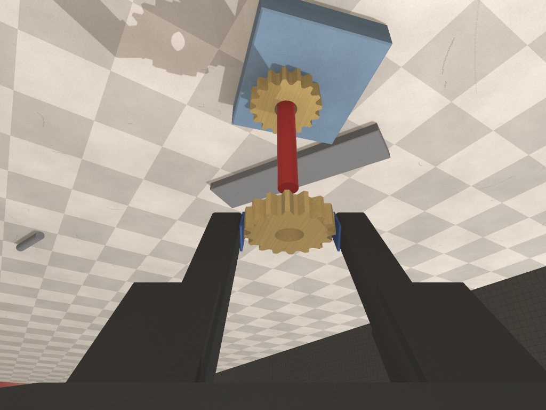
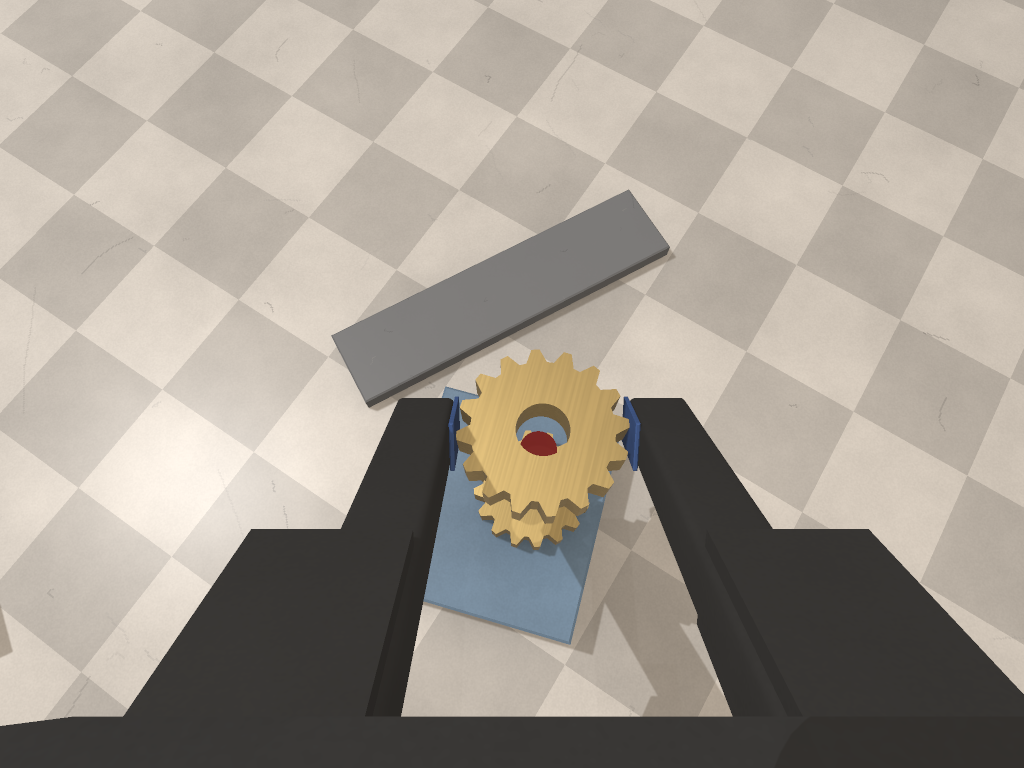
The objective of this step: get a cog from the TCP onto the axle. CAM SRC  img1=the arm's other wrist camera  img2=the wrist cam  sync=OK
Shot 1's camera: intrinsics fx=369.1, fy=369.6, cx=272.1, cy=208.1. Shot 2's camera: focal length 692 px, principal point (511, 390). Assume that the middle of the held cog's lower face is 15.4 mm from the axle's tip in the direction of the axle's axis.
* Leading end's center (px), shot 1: (288, 215)
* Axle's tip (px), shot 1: (288, 188)
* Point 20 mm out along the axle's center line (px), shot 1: (289, 226)
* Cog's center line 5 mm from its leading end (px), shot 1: (289, 225)
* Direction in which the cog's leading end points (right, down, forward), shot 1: [0.00, -0.85, 0.52]
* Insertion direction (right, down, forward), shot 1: [0.00, -0.84, 0.54]
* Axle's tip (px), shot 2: (538, 449)
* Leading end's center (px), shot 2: (541, 441)
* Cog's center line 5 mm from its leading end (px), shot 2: (542, 435)
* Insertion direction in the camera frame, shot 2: [0.00, 0.32, 0.95]
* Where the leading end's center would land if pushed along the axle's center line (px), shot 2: (538, 456)
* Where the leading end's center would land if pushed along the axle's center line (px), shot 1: (288, 186)
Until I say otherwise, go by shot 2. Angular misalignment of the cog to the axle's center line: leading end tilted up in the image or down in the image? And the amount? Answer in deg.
Down, 1.2°
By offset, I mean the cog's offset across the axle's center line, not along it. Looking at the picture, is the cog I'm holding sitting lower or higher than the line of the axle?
lower
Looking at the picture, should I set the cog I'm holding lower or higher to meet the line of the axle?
higher
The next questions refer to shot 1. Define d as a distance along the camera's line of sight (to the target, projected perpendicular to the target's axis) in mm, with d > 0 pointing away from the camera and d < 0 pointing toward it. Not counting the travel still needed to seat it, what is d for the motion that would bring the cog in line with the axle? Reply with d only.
2
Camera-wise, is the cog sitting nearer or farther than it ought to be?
nearer
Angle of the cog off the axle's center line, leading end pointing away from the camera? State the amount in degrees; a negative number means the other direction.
-1.2
